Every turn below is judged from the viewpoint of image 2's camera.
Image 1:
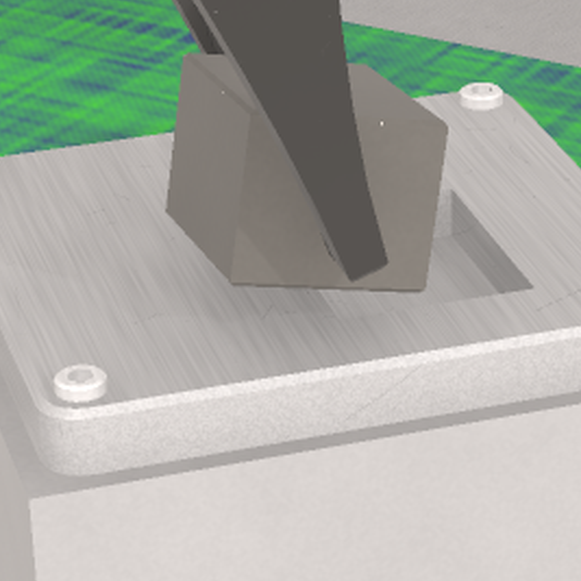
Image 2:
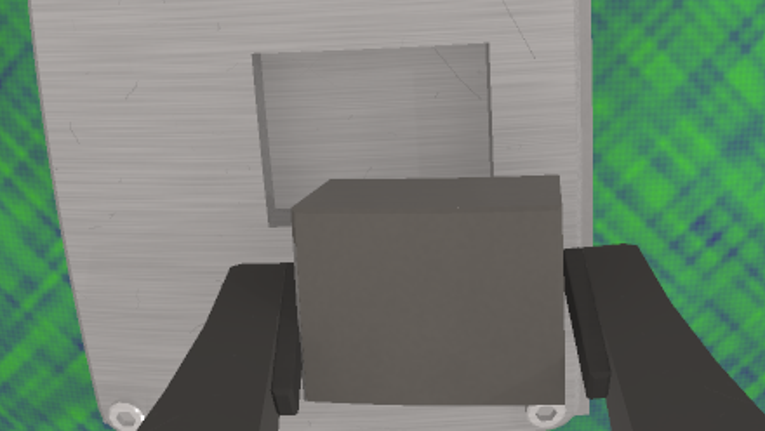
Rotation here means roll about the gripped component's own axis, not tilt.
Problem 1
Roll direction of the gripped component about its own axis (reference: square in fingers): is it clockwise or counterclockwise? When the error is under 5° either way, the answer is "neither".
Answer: neither
